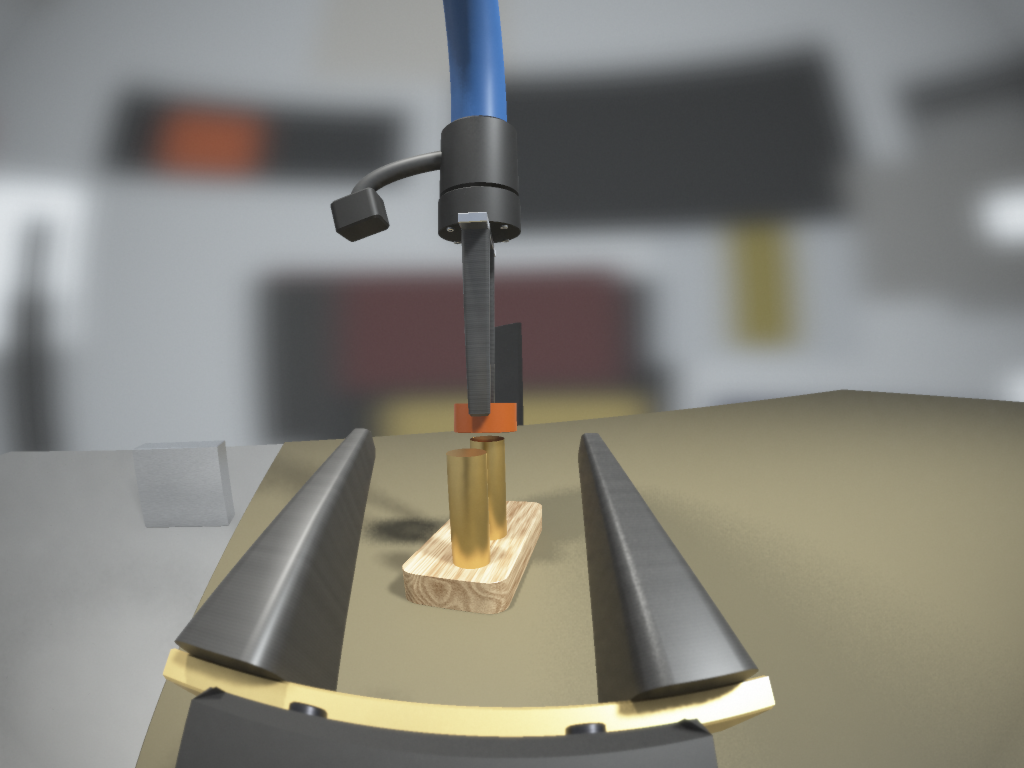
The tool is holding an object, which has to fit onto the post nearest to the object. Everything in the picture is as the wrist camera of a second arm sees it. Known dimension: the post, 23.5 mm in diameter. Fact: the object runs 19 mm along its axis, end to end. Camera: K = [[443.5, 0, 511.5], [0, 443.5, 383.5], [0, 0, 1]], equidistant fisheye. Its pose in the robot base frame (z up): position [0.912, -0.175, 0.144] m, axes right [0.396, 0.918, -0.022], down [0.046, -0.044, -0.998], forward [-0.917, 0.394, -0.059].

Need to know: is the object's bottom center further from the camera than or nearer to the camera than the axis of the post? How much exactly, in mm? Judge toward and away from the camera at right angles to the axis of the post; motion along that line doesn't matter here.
Unclear from this view: somewhere between 5.0 mm nearer and 11.0 mm further. I'd look again from closer, or from another side.

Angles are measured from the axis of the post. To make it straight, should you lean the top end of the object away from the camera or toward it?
toward

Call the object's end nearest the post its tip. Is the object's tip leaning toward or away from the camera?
It's leaning toward the camera.

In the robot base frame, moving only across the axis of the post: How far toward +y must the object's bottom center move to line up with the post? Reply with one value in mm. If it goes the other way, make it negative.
0.8

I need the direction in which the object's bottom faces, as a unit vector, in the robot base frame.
[0.11, -0.05, -0.99]

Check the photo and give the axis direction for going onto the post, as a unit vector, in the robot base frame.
[0.00, 0.00, -1.00]
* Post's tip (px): x=487, y=438
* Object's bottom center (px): x=485, y=431
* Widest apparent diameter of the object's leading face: 62 px
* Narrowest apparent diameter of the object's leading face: 3 px
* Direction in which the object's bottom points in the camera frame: [0.02, 1.00, -0.06]
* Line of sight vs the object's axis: 87.4 degrees
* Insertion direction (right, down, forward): [0.02, 1.00, 0.06]
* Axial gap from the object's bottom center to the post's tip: 4.9 mm
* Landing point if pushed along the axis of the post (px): x=485, y=438
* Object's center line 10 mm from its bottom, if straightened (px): x=485, y=416
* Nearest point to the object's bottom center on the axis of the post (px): x=486, y=431
